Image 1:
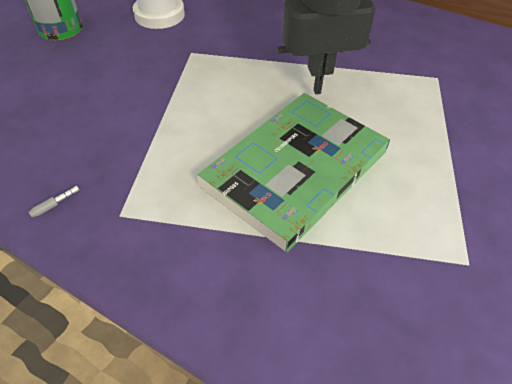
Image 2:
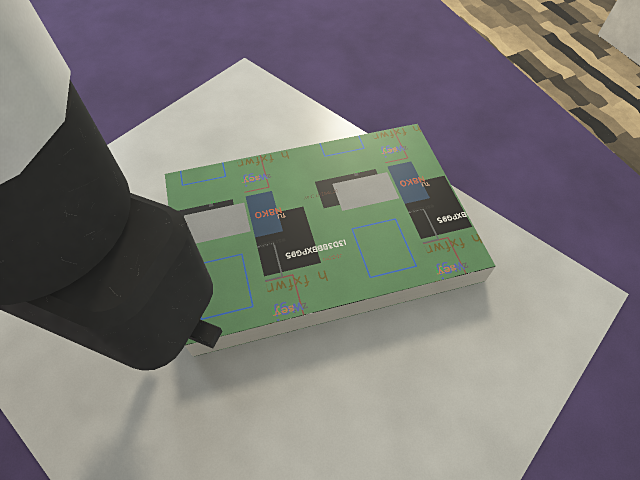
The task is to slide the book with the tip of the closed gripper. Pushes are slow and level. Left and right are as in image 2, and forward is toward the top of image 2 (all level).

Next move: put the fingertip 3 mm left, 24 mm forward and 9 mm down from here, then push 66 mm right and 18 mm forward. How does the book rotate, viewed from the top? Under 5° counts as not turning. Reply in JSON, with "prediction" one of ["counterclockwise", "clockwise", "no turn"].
{"prediction": "counterclockwise"}
